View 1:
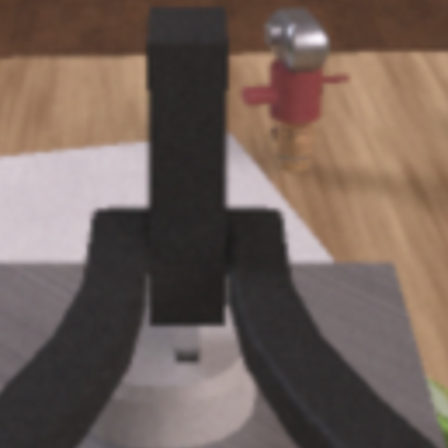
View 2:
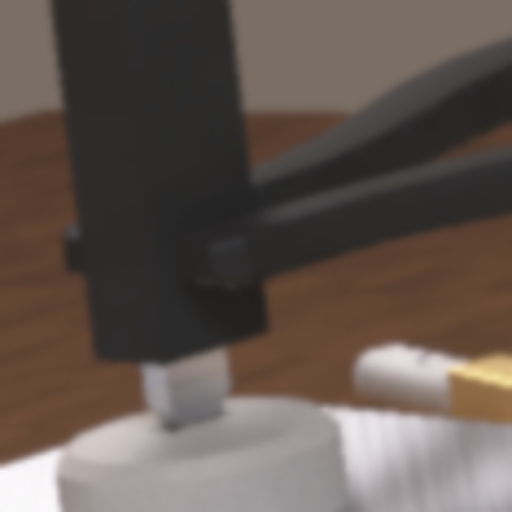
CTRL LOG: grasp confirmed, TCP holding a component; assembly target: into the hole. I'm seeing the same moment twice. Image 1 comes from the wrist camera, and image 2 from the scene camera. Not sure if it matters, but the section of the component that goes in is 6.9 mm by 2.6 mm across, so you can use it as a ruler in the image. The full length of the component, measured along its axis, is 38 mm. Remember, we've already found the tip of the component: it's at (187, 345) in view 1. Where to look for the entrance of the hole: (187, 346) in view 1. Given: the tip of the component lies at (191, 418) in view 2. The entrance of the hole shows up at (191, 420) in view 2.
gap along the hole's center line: 0.2 mm
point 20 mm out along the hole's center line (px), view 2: (162, 177)
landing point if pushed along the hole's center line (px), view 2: (191, 420)
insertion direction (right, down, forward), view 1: [0.00, 0.92, 0.40]
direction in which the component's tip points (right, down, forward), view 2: [0.12, 0.99, 0.11]
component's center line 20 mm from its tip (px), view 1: (187, 182)
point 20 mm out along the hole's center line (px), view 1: (187, 183)
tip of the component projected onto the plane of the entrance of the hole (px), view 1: (187, 346)
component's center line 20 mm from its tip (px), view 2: (161, 176)

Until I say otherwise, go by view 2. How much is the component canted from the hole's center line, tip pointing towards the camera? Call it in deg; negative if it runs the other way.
0

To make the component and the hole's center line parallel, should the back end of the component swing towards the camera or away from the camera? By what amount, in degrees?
0°
